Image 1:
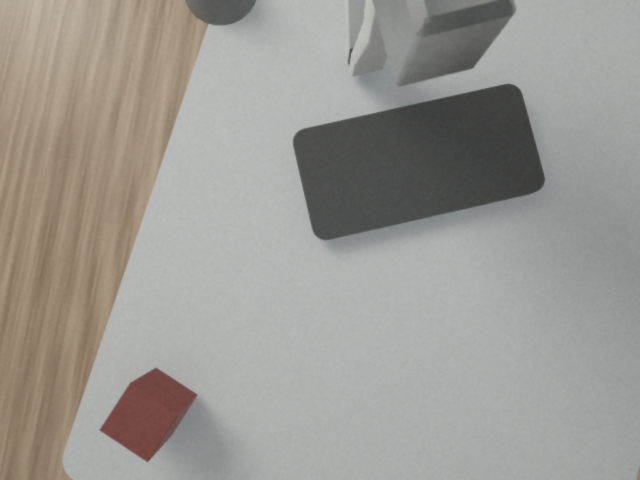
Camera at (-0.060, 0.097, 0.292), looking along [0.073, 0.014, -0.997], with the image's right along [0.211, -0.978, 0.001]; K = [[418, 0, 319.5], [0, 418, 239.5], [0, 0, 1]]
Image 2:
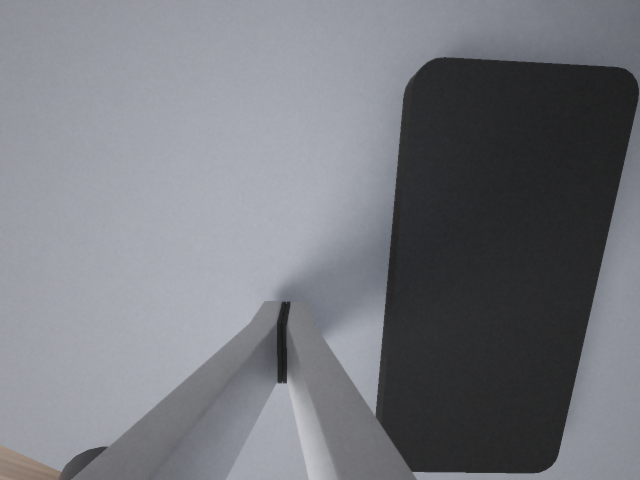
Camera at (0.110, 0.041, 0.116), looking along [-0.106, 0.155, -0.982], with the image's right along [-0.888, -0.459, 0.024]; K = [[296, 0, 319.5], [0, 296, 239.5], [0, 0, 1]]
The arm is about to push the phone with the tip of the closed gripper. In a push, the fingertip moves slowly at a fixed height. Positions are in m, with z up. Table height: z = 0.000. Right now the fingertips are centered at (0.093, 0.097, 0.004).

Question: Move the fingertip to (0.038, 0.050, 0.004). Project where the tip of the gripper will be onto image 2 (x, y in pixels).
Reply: (462, 289)

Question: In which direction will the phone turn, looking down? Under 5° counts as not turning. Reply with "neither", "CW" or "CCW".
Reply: neither
